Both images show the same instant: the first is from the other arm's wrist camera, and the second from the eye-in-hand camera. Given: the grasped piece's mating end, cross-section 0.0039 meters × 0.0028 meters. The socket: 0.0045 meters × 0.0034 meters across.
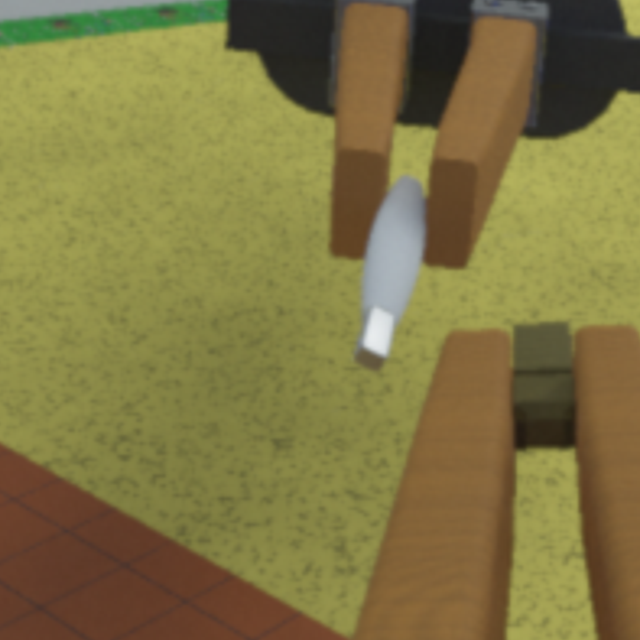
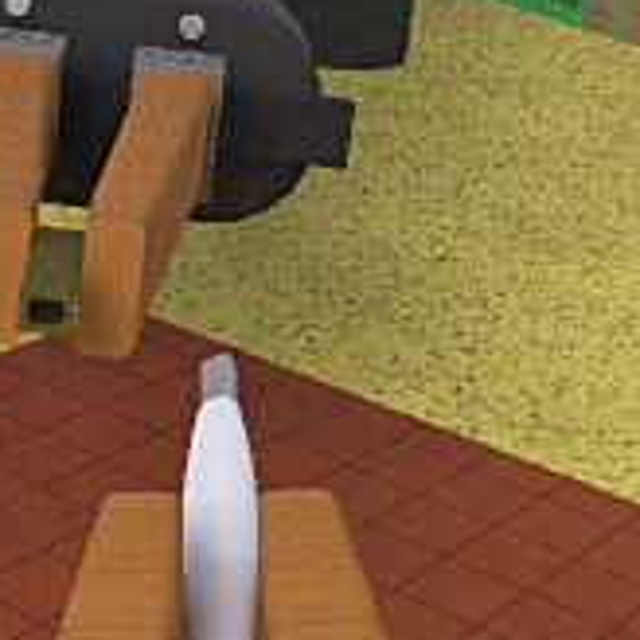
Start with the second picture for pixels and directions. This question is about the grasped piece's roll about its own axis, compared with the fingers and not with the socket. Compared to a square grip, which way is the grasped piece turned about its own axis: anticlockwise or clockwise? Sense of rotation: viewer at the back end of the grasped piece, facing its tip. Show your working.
Across its tip, its midline runs from (203, 372) to (232, 360)
Square in the fingers, that would run from (202, 366) to (233, 366)
So it's rolled about 23° anticlockwise
=> anticlockwise

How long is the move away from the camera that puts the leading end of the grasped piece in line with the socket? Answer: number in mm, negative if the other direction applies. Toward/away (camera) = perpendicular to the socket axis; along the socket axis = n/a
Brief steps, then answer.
The second picture: tip at (217, 366), socket at (46, 312)
The first picture: tip at (370, 359), socket at (542, 344)
Let g be the gap along the axis, d the offset away from the second picture's camera, and s the offset to the right in the second picture
s ≈ 22.0 mm
In the second picture it looks 2.3 mm out along the axis: 0.4 g + 0.91 d - 0.11 s = 2.3
In the first picture it looks -1.2 mm out along the axis: 0.4 g - 0.92 d + 0.02 s = -1.2
Solving: g = 3.9 mm, d = 3.5 mm
=> -3.5

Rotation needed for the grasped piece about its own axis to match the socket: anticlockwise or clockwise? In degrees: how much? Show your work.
Across its tip, its midline runs from (203, 372) to (232, 360)
Matched to the socket, that would run from (202, 364) to (233, 368)
So it's rolled about 31° anticlockwise
=> 31° clockwise

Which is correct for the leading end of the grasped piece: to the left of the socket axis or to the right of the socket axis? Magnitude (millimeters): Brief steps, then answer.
Tip at (217, 366), socket at (46, 312)
Gap along the axis ≈ 3.9 mm
Pushed straight in, it lands at (217, 353)
Its miss has a component of 174.6 px to the right
Scale that way ≈ 7.92 px/mm
Offset = 174.6 / 7.92 = 22.0 mm
=> 22.0 mm right

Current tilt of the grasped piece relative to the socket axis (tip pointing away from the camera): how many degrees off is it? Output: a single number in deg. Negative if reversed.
0
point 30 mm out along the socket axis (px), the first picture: (539, 260)
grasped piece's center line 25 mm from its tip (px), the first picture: (386, 287)
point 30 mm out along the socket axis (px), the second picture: (24, 417)
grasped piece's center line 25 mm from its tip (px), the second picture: (219, 458)
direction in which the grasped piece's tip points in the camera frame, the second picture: [-0.03, -0.40, 0.92]
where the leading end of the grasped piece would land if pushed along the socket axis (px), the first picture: (367, 371)
